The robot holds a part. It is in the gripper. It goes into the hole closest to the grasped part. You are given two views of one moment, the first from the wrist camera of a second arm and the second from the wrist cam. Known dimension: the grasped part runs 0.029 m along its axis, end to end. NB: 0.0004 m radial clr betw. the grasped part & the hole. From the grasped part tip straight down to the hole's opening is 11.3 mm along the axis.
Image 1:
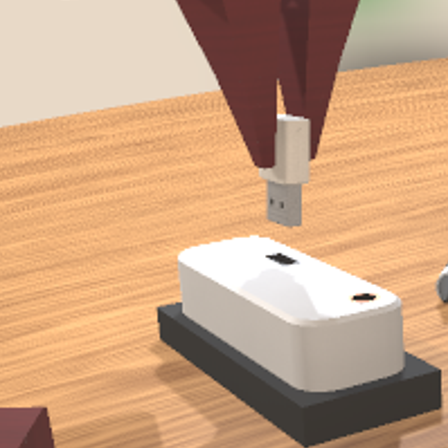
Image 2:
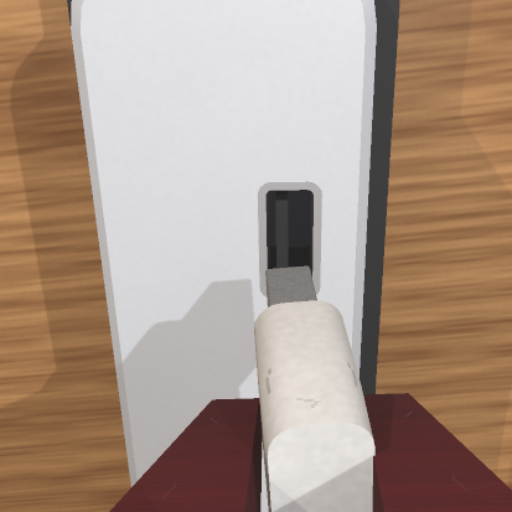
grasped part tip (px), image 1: (284, 222)
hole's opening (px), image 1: (281, 259)
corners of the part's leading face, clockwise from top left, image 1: (266, 220), (280, 218), (302, 225), (287, 227)
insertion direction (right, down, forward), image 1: [0.08, 0.95, 0.32]
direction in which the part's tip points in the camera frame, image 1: [0.00, 0.96, 0.28]
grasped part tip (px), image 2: (289, 317)
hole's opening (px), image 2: (289, 242)
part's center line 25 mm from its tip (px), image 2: (316, 477)
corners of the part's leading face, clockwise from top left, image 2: (265, 268), (309, 264), (313, 364), (271, 367)
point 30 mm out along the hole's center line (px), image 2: (289, 399)
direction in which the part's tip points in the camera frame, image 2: [-0.06, -0.52, 0.85]
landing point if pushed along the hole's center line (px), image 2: (289, 268)
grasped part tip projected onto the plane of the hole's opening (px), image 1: (287, 261)

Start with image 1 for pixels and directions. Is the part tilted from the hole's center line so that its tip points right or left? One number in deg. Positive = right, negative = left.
-4

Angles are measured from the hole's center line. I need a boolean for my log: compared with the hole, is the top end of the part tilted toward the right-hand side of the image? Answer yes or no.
yes

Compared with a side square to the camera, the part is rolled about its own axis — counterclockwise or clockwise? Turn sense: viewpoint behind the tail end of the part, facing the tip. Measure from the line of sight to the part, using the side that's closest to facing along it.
counterclockwise

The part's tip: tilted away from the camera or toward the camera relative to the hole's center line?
toward

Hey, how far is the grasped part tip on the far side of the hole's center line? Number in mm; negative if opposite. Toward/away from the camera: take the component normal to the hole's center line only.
-2.9

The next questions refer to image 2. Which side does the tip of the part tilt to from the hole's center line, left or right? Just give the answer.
left

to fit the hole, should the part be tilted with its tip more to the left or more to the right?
right
